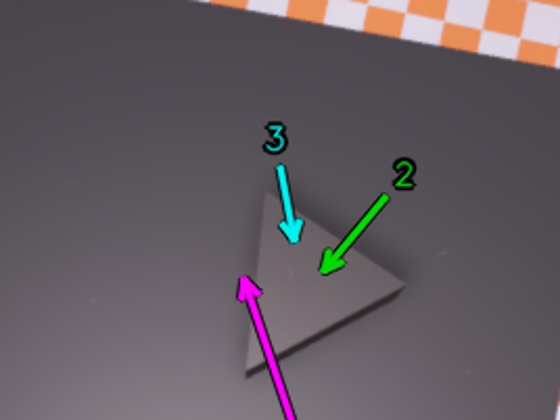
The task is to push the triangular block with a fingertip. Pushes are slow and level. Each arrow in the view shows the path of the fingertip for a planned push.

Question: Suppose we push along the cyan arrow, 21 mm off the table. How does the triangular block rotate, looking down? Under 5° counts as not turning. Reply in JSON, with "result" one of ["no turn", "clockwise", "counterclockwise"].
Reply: {"result": "counterclockwise"}
